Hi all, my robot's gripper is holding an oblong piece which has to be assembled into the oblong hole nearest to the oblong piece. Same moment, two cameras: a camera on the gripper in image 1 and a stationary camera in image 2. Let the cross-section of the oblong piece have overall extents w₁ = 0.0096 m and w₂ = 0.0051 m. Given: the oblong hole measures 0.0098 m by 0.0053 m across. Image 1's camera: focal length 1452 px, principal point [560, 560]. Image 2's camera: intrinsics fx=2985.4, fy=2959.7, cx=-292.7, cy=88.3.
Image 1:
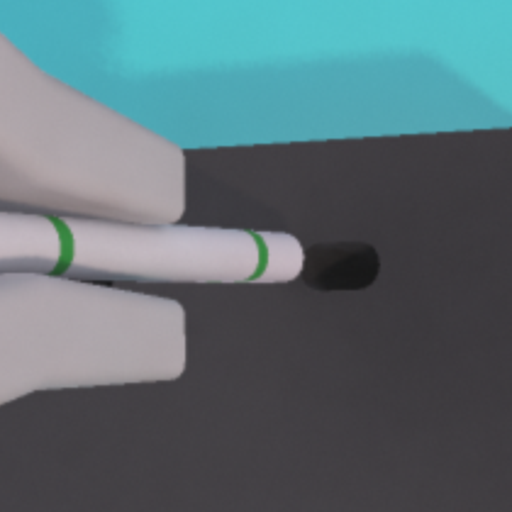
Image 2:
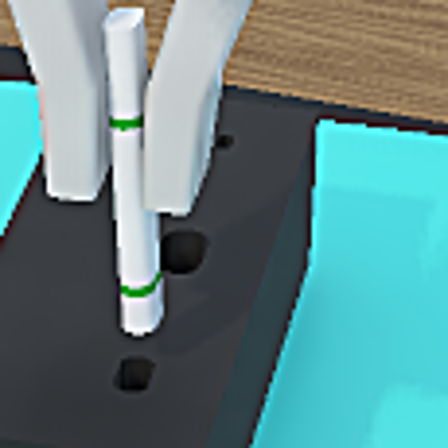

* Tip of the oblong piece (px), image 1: [265, 258]
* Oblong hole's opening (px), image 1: [339, 266]
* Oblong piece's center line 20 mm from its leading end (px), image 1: [140, 252]
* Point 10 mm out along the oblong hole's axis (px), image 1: [295, 253]
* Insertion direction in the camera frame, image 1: [0.32, -0.06, 0.95]
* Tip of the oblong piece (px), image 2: [143, 319]
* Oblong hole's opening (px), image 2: [134, 374]
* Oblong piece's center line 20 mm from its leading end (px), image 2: [135, 201]
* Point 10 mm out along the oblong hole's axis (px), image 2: [135, 320]
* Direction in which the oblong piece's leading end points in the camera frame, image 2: [0.11, 0.92, 0.37]
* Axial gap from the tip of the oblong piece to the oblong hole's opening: 6.8 mm
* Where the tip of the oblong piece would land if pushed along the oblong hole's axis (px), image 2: [142, 355]
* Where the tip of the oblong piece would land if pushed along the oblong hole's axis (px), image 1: [296, 266]

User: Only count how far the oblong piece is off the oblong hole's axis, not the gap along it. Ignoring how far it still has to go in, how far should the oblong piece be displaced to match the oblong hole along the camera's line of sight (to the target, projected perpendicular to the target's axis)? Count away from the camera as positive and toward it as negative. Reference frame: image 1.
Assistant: -5.2 mm

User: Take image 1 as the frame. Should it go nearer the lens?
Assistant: Yes

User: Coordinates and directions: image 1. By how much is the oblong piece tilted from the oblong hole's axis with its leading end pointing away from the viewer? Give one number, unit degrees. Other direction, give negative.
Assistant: -4

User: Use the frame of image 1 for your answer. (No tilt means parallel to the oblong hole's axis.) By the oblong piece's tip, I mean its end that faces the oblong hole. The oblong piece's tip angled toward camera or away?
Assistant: toward

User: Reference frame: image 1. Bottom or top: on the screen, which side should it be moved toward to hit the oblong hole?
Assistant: top

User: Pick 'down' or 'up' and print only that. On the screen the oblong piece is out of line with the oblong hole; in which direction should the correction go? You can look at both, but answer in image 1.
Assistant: up

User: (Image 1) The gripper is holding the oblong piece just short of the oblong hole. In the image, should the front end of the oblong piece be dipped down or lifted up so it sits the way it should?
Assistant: down

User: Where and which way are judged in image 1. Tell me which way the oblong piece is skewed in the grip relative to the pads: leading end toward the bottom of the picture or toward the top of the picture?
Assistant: Up

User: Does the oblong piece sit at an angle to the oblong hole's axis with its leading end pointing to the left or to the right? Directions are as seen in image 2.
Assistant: Right

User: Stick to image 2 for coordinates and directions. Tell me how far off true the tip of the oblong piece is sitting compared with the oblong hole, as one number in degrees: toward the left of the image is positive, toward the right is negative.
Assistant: -5°
